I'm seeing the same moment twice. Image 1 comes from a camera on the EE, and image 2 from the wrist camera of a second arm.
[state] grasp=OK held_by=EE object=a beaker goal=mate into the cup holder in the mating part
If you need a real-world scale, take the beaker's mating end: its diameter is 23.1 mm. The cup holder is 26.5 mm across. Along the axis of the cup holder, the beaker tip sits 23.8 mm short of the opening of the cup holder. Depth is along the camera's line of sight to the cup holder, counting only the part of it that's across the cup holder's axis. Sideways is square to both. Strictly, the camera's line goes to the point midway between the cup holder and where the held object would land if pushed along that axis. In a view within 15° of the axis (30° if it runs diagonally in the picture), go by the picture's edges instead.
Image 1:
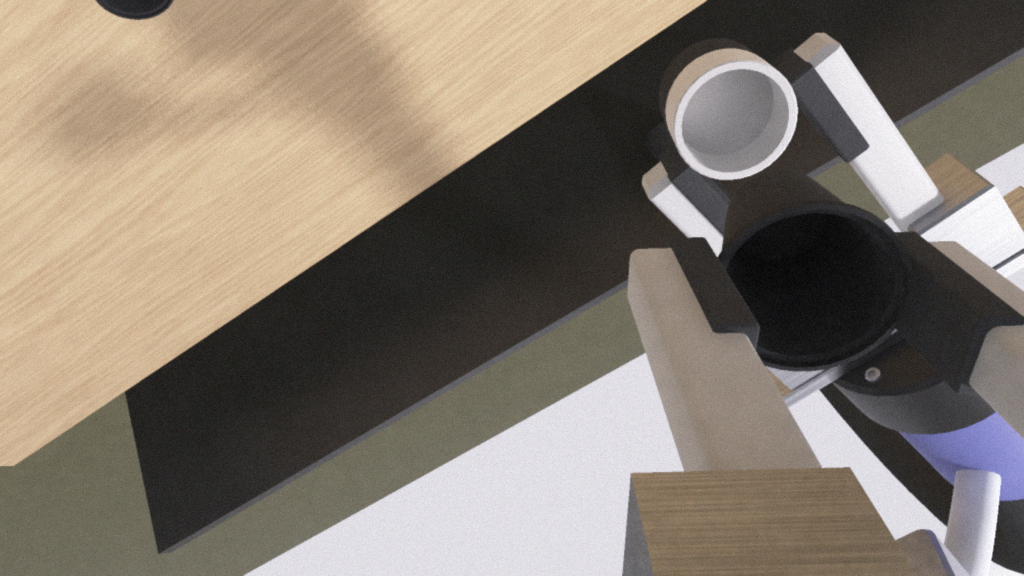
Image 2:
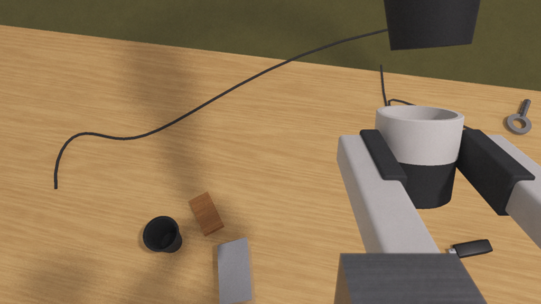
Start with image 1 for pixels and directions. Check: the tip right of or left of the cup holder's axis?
Right
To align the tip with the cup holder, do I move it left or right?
Left
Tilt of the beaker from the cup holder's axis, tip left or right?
Right
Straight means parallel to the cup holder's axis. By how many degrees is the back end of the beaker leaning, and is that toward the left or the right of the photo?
6°, toward the left.
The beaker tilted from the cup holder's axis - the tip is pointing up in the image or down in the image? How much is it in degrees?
0°
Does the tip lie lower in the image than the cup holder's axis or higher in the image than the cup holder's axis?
Lower
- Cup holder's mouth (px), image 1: [734, 122]
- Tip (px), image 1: [777, 217]
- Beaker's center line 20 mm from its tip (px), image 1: [792, 254]
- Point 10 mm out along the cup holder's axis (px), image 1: [743, 134]
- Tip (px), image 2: [429, 47]
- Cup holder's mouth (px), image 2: [418, 112]
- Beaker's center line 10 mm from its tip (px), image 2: [430, 13]
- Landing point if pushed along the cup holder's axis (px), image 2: [420, 121]
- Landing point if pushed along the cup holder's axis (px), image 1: [753, 181]
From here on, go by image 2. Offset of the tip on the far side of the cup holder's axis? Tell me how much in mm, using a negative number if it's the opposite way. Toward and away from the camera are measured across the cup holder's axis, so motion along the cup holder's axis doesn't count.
-17
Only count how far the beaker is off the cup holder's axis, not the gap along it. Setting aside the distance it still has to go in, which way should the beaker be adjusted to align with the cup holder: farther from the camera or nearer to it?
Farther
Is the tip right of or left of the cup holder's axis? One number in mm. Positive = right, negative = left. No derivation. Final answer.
1
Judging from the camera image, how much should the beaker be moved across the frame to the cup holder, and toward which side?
1 mm toward the left
